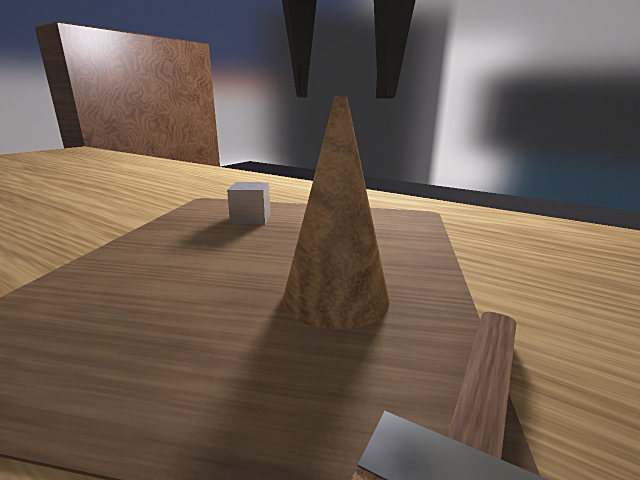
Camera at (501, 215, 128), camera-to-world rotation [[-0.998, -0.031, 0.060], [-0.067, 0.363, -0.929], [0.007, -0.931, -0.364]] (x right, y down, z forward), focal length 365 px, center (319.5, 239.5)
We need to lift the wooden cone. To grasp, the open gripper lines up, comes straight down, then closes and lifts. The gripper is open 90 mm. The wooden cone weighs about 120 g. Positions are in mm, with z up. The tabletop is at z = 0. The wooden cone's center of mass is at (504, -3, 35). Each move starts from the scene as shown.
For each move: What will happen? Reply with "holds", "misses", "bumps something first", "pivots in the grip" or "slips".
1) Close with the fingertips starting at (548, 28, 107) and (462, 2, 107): misses
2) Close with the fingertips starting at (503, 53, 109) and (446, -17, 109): misses
